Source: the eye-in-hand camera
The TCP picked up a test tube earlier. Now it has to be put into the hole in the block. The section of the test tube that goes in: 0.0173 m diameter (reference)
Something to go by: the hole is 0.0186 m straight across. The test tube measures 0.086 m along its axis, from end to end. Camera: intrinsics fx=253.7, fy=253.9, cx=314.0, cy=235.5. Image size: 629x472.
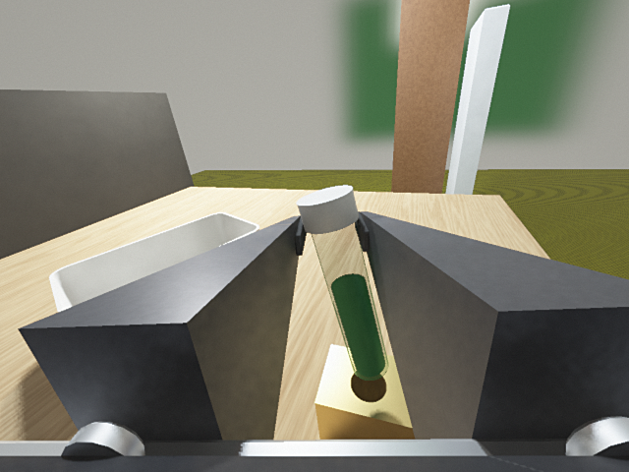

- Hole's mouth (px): [368, 384]
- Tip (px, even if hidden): [370, 365]
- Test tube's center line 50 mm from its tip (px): [346, 278]
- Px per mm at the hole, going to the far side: 1.9

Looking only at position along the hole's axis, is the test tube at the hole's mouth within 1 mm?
No
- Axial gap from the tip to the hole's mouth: 1.80 cm
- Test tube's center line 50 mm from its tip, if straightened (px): [372, 280]
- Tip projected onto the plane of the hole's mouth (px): [369, 389]

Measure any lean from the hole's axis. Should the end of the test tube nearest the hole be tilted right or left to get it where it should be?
left

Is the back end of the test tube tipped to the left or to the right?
left

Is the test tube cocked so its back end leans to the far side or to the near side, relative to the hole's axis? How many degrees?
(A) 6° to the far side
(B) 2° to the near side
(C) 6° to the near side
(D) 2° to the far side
D

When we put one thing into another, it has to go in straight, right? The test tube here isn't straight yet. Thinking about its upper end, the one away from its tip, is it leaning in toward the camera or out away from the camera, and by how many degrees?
Out away from the camera, 2 degrees.

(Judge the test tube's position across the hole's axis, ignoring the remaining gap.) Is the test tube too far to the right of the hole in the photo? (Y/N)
Y

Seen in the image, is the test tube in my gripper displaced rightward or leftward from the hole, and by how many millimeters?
Rightward, 0.9 mm

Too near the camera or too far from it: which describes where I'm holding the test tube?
Too near the camera.

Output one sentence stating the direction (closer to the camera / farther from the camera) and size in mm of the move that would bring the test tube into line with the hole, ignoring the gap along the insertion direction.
Move it 2.4 mm farther from the camera.
